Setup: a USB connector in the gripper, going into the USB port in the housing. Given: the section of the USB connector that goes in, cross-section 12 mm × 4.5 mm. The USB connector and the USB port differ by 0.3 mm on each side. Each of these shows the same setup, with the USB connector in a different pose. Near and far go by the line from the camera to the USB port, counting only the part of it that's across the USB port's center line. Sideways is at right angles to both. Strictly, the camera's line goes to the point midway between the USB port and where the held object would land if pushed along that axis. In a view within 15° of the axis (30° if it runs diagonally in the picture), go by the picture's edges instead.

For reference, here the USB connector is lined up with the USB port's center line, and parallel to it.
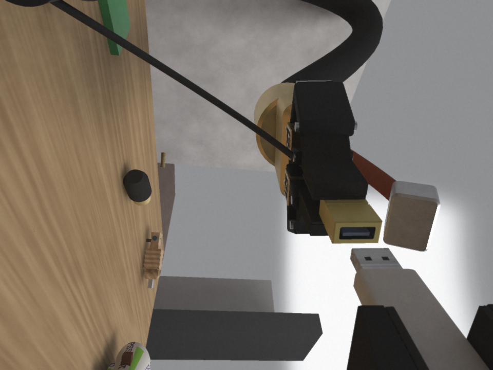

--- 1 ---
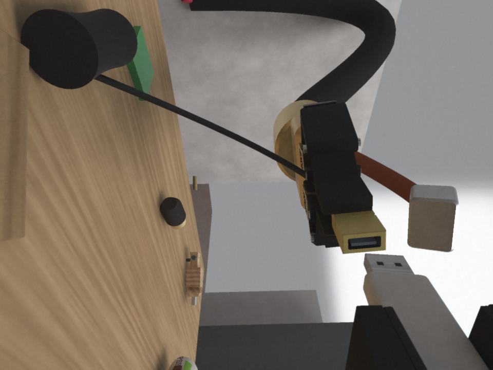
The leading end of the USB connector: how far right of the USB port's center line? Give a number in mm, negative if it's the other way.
3

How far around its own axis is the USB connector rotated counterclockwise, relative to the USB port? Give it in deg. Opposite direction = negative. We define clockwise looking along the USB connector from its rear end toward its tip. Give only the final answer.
-8

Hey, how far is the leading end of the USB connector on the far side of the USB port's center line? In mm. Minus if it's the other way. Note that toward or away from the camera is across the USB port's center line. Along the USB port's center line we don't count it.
-7

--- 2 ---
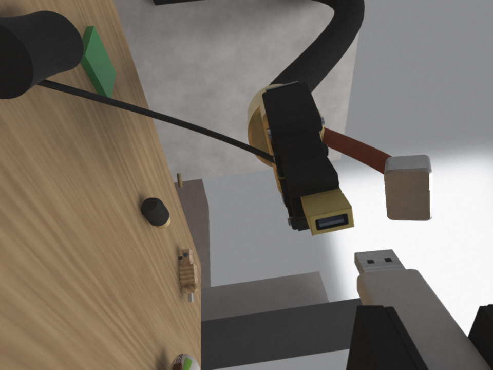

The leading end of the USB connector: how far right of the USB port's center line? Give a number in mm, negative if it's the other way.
7

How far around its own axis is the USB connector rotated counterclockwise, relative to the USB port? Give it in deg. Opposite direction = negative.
-6

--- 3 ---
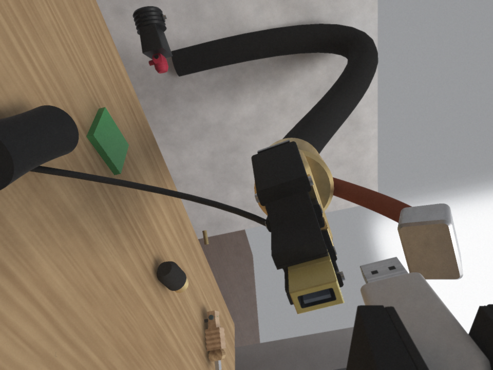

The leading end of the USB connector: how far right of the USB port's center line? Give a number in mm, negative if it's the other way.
23

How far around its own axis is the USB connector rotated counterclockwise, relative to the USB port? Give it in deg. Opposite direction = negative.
0

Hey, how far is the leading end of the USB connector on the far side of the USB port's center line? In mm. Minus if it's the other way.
-5

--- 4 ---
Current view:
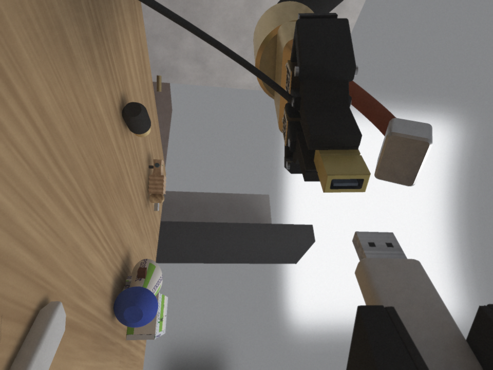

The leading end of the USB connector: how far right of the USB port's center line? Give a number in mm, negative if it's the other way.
1

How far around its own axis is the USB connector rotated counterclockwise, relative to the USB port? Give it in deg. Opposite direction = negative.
-3

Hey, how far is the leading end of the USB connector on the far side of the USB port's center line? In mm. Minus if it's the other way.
-3

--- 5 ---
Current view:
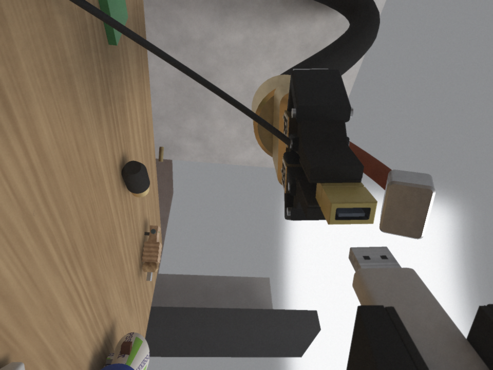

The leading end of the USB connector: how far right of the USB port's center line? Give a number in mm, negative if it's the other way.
-2

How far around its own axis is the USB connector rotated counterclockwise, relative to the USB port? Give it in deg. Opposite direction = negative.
0

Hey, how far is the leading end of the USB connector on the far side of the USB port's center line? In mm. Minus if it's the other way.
4

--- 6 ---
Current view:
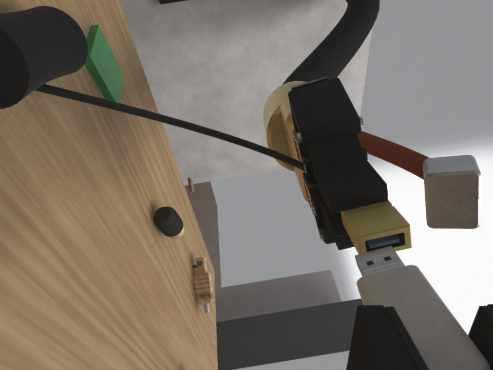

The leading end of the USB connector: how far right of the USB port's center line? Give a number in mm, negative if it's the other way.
-5

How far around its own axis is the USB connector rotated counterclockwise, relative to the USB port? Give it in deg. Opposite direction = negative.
4

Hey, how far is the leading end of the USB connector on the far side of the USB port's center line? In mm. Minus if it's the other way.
0

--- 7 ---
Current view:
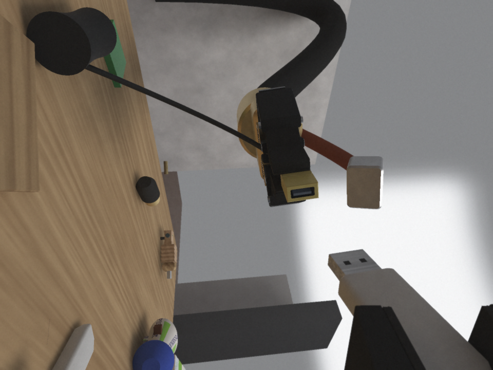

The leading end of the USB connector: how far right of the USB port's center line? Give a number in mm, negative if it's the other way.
4

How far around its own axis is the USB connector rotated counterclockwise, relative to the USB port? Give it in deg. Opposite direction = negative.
-7

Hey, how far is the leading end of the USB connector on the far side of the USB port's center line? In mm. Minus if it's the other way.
-8
